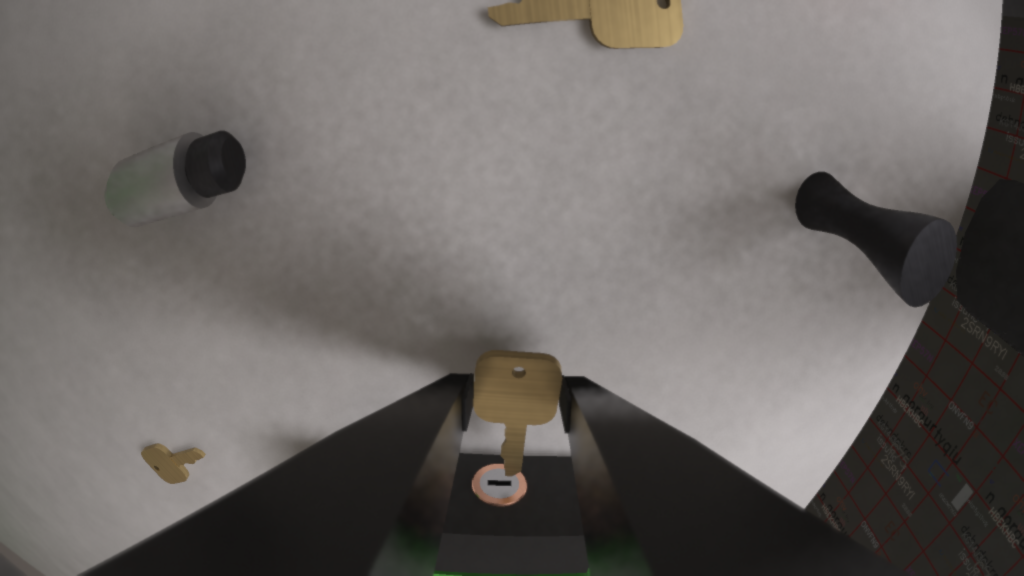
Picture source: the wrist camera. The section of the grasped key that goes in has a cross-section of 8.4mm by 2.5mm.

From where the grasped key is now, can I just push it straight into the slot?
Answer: Not yet. Roll the grasped key 2 degrees counterclockwise, as seen from its rear end. Shift the grasped key 3 mm left and 1 mm to the far side. Then guide it straight in.
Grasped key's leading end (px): (508, 473)
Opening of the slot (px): (499, 483)
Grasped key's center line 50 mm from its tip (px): (519, 359)
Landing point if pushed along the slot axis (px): (507, 486)
